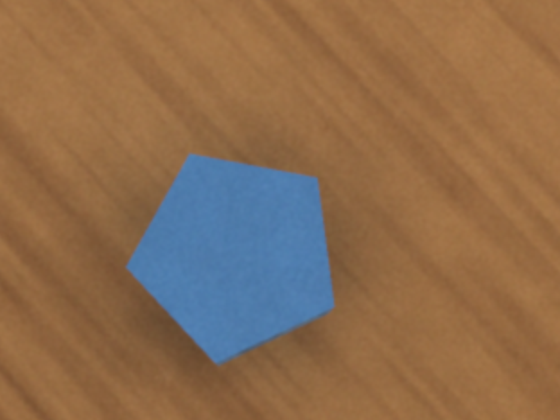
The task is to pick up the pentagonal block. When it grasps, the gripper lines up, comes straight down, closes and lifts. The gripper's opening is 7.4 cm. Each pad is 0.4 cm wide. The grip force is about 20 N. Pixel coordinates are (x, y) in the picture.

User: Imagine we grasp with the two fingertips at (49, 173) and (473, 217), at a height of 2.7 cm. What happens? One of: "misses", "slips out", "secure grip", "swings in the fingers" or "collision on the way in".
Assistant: misses
